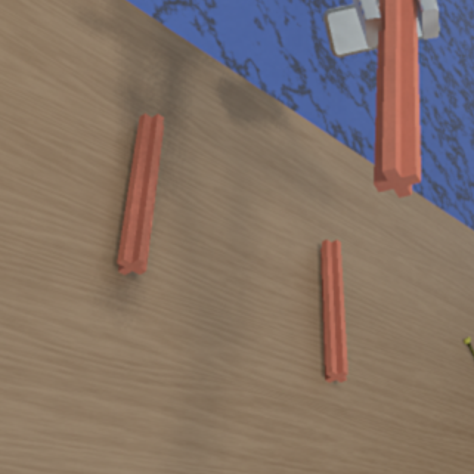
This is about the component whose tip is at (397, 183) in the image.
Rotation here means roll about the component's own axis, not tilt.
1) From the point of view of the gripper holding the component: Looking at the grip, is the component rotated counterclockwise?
No
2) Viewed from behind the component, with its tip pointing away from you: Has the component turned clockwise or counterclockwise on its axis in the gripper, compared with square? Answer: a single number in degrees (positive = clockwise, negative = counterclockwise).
18.1
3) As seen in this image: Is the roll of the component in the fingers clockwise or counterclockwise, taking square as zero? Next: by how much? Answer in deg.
Counterclockwise, 18.1°
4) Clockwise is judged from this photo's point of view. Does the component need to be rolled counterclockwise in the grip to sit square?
No
